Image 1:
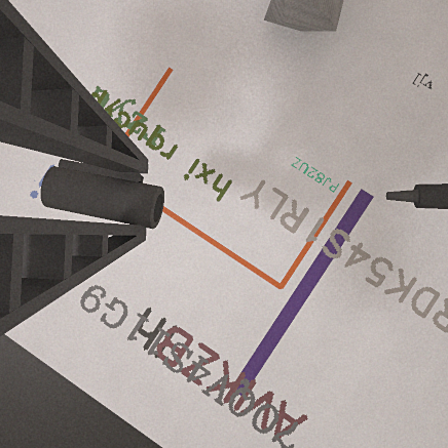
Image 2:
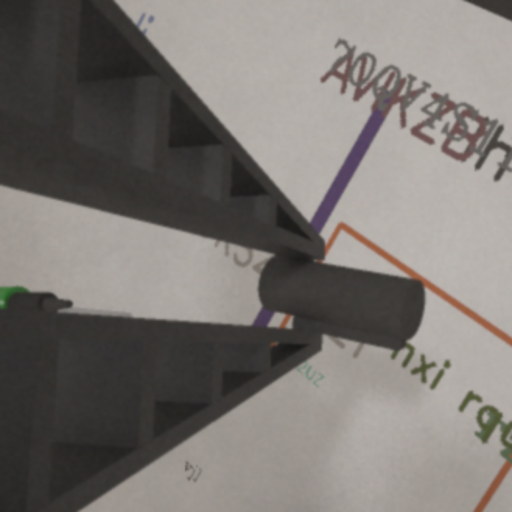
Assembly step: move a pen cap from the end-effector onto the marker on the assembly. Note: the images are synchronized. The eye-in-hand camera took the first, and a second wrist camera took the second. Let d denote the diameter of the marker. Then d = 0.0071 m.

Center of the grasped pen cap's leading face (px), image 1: [158, 207]
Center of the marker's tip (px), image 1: [387, 195]
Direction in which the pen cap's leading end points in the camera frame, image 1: [0.97, 0.18, -0.17]
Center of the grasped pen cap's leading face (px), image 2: [273, 282]
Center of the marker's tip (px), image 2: [69, 304]
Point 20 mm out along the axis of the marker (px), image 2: [126, 302]
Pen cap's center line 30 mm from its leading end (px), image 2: [401, 307]
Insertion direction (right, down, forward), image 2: [-0.89, 0.03, 0.46]
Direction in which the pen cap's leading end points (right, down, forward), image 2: [-0.91, -0.16, 0.39]
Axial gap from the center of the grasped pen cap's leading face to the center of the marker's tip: 62 mm
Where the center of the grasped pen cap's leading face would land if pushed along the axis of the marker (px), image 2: [75, 289]
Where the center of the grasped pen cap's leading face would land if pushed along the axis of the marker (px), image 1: [385, 210]

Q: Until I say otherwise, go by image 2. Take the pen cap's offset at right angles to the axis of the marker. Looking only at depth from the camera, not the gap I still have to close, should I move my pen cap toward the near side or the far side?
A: Toward the near side.

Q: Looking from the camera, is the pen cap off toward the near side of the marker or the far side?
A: Far side

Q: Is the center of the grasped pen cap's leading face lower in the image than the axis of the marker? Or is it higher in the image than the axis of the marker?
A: Higher

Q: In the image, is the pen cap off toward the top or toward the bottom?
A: Top

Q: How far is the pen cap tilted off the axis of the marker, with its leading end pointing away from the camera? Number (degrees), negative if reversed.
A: -4

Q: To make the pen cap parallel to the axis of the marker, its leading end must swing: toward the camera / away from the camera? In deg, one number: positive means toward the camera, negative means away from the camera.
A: -4

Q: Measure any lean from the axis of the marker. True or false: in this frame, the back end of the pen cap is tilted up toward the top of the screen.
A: False

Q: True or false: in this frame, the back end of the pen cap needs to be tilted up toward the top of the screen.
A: True

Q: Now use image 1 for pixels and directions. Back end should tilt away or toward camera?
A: toward
